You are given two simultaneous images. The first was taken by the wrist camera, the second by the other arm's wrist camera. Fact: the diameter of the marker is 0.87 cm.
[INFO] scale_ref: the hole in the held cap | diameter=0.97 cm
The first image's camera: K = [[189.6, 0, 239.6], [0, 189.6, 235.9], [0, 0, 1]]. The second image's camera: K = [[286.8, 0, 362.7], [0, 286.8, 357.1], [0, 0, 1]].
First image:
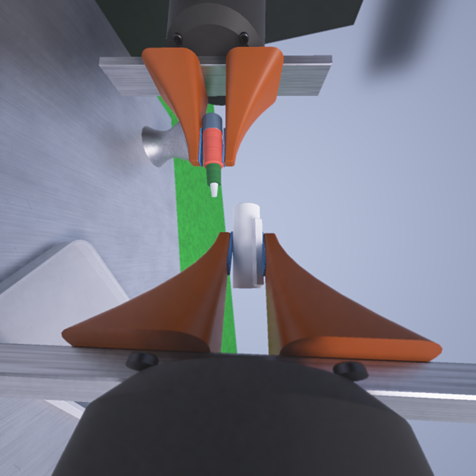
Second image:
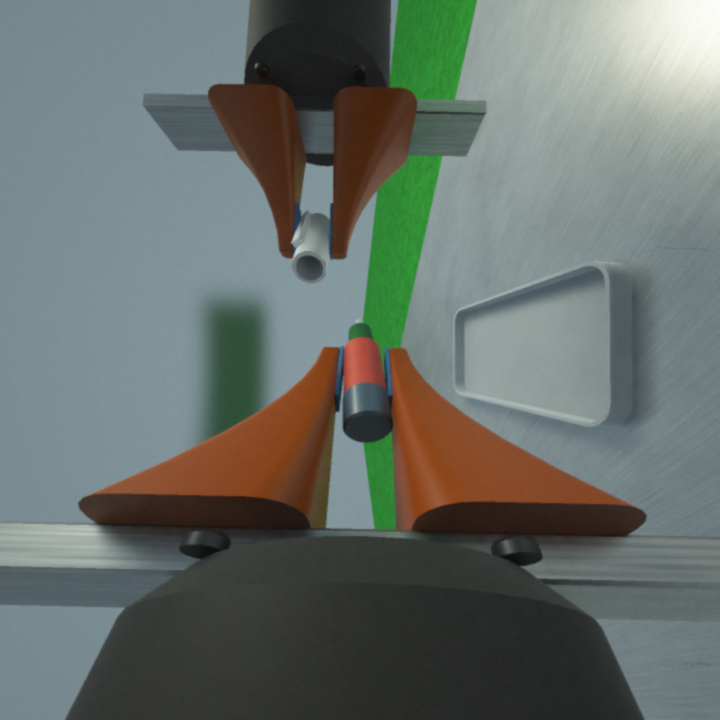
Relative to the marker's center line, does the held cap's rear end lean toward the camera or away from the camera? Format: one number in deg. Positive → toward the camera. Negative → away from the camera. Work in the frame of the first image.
+6
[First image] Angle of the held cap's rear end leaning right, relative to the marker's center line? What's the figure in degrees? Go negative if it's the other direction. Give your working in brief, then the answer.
Leading end at [246, 207]
30 mm back along its center line: [247, 272]
If it were straight, that would be at [249, 272]
The difference has a component of 2.9 px left
At about 2.24 px/mm, that's 2.9 / 2.24 = 1.3 mm
Its rear end leans asin(1.3 / 30) = 2° that way, so its leading end points right
Answer: -2
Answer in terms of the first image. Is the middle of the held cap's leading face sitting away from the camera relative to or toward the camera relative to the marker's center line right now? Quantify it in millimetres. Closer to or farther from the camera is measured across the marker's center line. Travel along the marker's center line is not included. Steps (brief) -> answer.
The first image: leading end at [246, 207], marker at [214, 196]
The second image: leading end at [309, 268], marker at [359, 321]
Let g be the gap along the axis, d the offset away from the first image's camera, and s the offset to the right in the first image
s ≈ 16.0 mm
In the first image it looks 5.3 mm out along the axis: 0.94 g + 0.33 d - 0.03 s = 5.3
In the second image it looks 20.1 mm out along the axis: 0.53 g - 0.85 d = 20.1
Solving: g = 11.9 mm, d = -16.3 mm
Answer: Toward, 16.3 mm
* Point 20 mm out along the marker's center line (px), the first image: [215, 231]
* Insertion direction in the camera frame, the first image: [-0.04, -0.99, 0.12]
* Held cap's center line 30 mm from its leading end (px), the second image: [317, 233]
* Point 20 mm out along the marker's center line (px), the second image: [357, 295]
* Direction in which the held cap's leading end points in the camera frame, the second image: [0.02, 0.71, -0.70]
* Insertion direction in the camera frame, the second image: [0.06, 0.63, -0.78]
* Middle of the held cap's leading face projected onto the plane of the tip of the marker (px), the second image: [306, 282]
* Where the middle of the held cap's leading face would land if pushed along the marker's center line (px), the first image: [244, 183]
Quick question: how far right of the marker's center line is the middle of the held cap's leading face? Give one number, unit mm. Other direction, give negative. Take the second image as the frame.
-18.6
